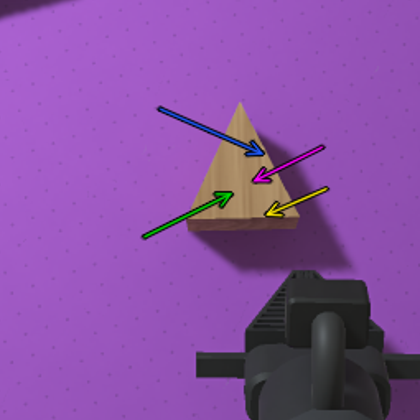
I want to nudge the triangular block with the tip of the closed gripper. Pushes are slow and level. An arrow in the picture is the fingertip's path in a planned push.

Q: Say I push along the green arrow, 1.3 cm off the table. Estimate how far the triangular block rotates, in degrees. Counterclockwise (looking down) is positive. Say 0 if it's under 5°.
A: 14
